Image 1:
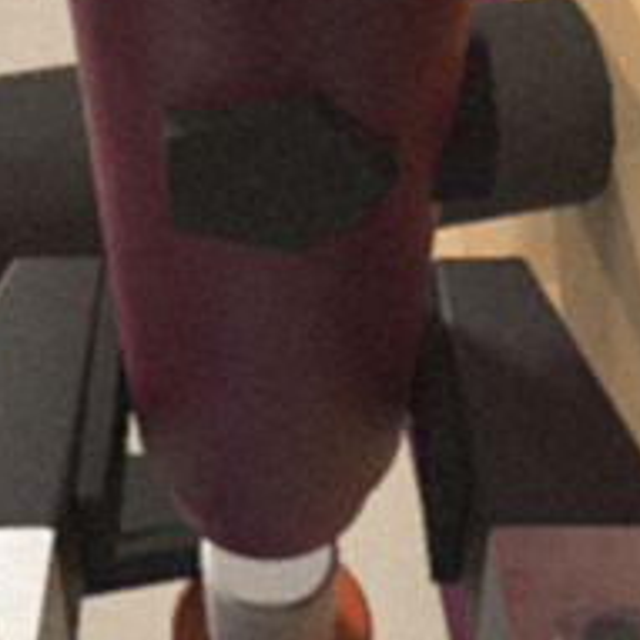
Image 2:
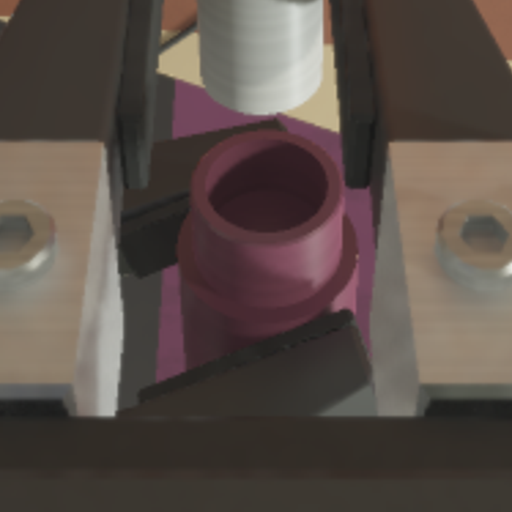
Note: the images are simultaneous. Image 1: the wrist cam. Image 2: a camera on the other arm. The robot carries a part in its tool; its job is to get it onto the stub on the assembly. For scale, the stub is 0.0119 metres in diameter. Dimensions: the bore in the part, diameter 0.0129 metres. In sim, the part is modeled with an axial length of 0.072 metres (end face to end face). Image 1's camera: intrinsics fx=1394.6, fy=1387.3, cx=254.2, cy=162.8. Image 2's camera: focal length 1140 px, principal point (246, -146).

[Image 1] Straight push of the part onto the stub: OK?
Yes. It's lined up and straight, so guide it straight on.
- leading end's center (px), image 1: (270, 464)
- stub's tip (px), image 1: (271, 547)
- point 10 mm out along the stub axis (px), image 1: (270, 496)
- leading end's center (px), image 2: (266, 183)
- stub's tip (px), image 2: (261, 77)
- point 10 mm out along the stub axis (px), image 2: (262, 151)
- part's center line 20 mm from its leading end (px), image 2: (268, 307)
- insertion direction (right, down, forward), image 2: [-0.02, -0.86, -0.52]
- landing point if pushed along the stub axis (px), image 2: (265, 76)
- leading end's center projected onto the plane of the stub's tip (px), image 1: (270, 543)
